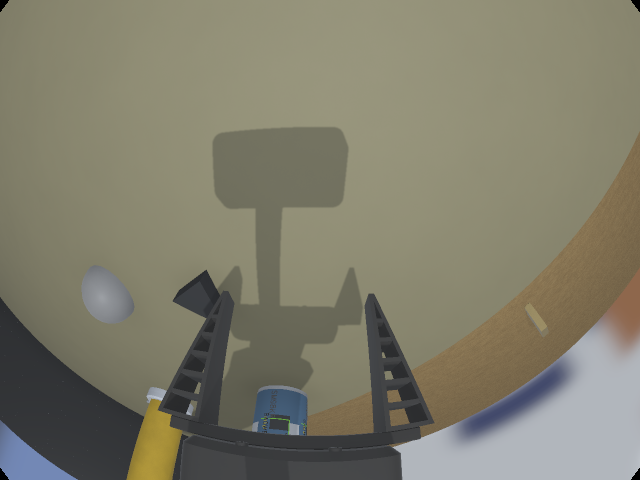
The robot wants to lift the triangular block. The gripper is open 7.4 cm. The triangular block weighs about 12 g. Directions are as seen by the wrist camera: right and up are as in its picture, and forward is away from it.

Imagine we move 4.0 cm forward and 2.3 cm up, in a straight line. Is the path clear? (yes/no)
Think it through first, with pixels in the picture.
Path of the gripper's tip: [297, 300] to [302, 252]
Height above the table: 3.9 cm to -0.7 cm
After 3.9 cm, a finger hits the table at [356, 266].
Answer: no

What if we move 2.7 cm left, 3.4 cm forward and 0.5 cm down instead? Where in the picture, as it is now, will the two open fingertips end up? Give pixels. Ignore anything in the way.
[214, 291] and [317, 295]

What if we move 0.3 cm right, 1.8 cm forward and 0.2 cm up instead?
[245, 287] and [365, 289]
